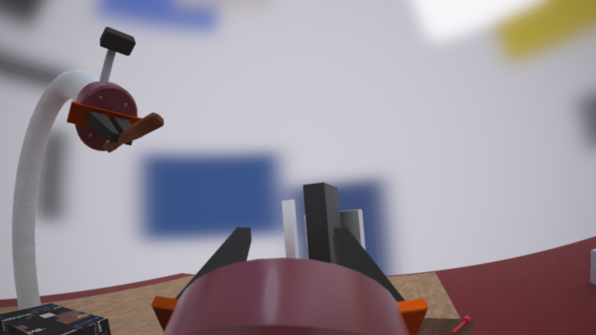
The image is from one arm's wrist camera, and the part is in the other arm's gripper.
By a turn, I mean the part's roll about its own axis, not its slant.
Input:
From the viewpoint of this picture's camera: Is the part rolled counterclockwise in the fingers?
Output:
no

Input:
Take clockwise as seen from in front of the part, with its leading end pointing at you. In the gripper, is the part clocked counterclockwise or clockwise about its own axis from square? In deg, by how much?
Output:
clockwise, 29°
